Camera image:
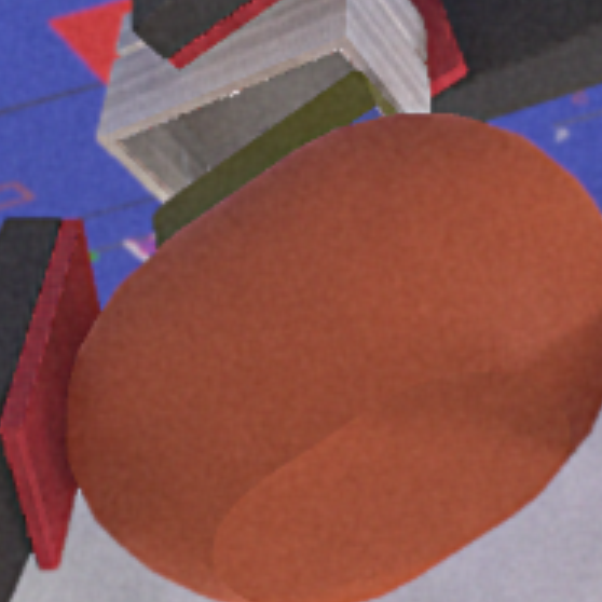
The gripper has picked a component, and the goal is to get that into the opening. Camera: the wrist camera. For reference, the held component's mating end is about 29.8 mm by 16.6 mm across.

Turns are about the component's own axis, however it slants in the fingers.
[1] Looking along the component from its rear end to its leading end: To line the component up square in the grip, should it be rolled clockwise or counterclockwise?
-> Clockwise
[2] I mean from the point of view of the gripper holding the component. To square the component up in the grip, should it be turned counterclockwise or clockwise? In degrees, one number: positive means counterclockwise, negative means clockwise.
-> -32
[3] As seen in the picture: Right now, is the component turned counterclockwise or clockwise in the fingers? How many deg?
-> 32° counterclockwise
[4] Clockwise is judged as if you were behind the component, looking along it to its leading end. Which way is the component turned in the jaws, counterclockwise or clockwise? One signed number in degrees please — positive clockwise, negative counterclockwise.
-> -32
